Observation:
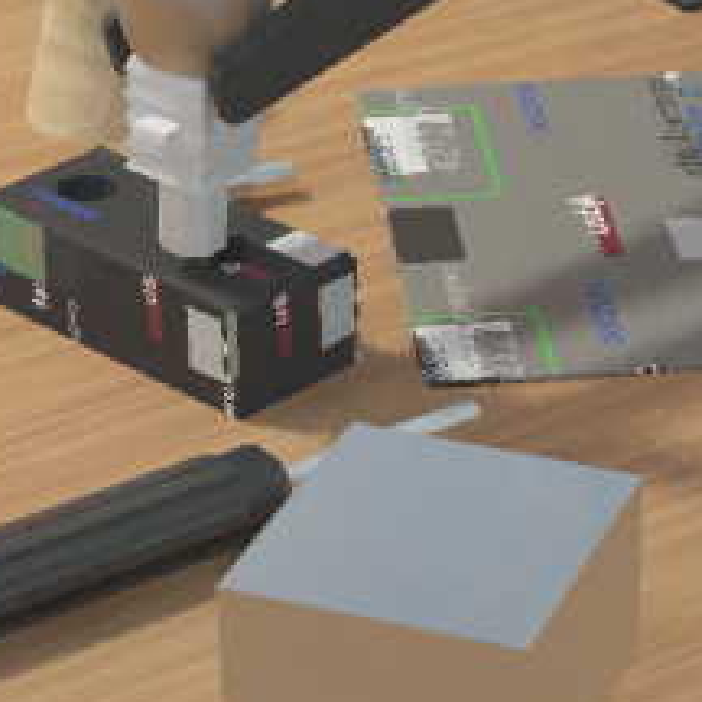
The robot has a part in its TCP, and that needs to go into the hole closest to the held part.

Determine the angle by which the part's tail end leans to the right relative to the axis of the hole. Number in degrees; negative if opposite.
3
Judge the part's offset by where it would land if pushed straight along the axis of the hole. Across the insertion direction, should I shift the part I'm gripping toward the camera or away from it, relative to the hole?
I should shift it away from the camera.
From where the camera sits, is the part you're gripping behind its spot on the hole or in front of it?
In front
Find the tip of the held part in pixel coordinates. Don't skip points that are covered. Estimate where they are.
x=193, y=242
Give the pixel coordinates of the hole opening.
x=229, y=248
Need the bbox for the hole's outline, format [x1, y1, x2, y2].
[196, 234, 261, 263]
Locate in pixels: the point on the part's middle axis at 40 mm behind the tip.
x=194, y=28
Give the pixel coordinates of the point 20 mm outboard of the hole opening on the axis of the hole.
x=224, y=144
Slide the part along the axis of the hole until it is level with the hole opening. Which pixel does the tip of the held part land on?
x=194, y=265
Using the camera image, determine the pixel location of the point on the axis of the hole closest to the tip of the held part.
x=227, y=225
